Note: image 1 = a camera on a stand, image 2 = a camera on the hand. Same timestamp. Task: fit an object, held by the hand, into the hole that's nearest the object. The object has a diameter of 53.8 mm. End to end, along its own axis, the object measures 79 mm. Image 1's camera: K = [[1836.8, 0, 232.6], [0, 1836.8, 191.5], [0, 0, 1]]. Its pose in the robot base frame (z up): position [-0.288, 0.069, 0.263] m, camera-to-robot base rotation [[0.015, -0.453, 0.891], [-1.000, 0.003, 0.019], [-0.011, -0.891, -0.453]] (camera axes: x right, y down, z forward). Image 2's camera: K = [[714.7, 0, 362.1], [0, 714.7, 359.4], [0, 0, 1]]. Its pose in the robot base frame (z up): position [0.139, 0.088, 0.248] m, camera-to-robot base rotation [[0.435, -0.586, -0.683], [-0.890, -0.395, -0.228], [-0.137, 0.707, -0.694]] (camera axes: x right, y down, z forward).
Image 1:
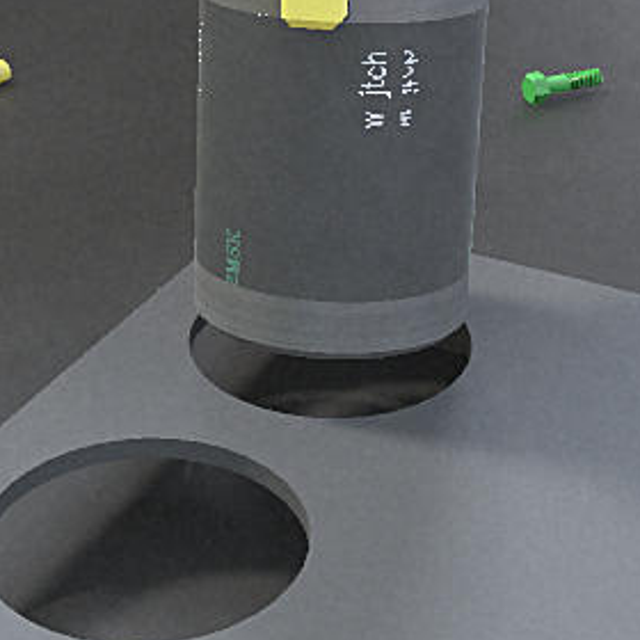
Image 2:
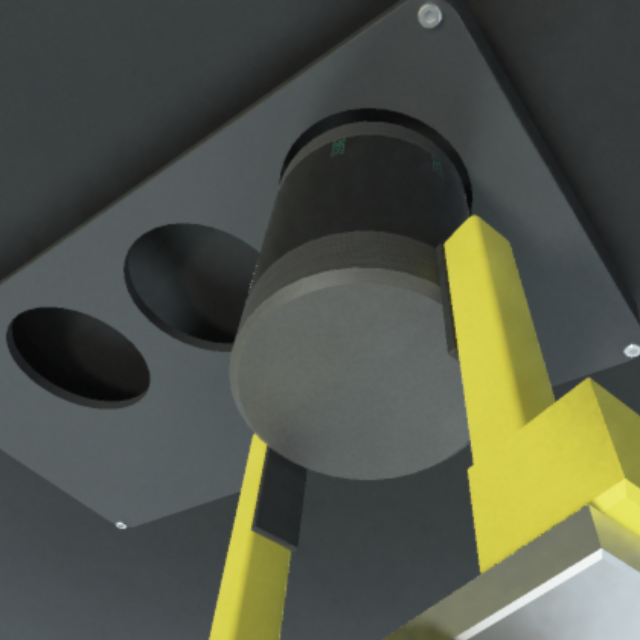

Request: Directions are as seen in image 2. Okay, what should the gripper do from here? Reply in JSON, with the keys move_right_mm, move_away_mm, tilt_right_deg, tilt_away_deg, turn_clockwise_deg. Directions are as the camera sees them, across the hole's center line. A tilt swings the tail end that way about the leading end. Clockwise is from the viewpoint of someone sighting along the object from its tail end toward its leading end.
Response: {"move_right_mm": 0.2, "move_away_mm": -0.1, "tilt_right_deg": -5, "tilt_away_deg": 9, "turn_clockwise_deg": 0}
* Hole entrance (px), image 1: (329,339)
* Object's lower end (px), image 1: (329,312)
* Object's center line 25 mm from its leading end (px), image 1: (334,191)
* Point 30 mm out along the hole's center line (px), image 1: (331,205)
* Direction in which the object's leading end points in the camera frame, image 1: [-0.03, 0.96, 0.29]
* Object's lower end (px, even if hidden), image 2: (371,213)
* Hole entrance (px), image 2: (374,200)
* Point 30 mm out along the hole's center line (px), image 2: (360,263)
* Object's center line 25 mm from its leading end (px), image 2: (369,256)
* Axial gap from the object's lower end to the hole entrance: 6 mm
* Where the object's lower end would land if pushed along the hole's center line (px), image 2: (374,200)
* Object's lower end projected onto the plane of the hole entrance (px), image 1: (329,339)
